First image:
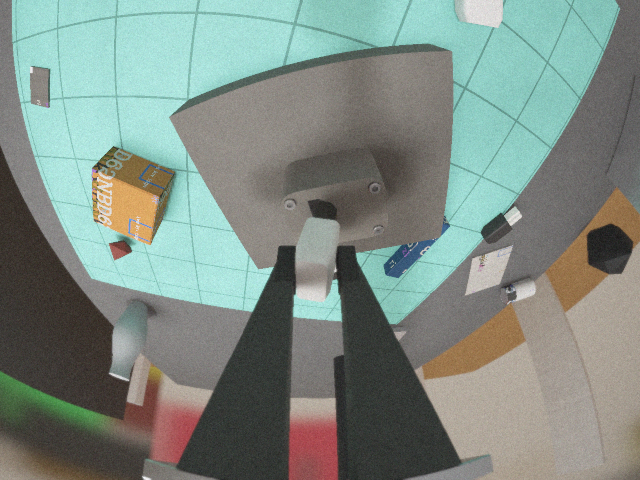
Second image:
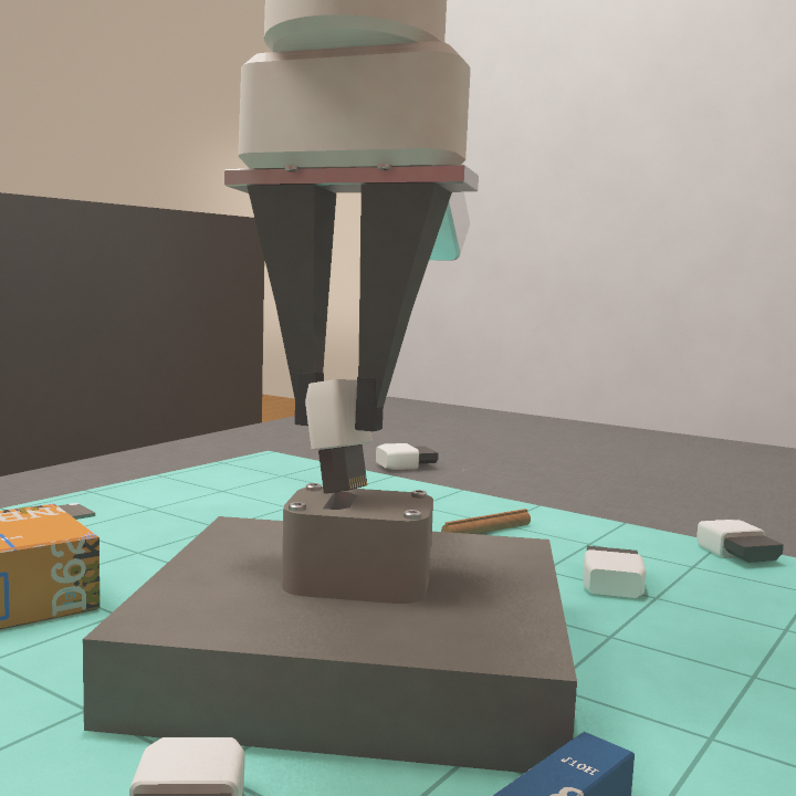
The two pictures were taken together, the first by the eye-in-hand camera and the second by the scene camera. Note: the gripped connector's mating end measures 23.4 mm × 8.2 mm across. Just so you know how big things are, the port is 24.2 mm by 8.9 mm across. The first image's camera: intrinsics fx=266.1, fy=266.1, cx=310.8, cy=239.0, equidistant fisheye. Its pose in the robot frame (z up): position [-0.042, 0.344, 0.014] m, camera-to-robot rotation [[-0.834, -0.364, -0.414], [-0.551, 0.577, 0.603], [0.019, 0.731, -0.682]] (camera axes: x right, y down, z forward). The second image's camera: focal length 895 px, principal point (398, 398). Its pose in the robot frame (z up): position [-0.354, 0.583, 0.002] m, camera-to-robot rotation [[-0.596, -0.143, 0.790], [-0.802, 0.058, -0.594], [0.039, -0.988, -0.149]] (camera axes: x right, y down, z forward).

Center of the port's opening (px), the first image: (322, 217)
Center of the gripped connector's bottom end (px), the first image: (327, 222)
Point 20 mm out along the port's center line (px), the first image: (324, 248)
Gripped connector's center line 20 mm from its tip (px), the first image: (320, 250)
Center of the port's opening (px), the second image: (341, 500)
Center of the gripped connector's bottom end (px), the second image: (348, 489)
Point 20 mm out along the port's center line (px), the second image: (342, 445)
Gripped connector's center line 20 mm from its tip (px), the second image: (341, 433)
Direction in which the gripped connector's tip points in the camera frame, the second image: [0.13, 0.99, -0.04]
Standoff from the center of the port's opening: 4.2 mm
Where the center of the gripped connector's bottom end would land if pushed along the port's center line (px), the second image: (347, 500)
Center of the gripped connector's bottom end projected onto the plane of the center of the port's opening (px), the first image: (327, 216)

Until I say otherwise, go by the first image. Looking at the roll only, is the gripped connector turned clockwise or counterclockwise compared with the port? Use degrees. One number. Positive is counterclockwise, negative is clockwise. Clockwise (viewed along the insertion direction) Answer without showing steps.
-14

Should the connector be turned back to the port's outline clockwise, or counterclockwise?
counterclockwise

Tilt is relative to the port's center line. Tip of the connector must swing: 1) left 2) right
1

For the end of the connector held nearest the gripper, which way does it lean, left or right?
left

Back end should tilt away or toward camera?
away

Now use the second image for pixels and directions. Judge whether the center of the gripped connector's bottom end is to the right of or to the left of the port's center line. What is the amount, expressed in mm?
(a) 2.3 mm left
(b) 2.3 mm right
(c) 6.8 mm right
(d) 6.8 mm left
b

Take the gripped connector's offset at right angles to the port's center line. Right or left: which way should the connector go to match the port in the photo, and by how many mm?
Left, 2.3 mm
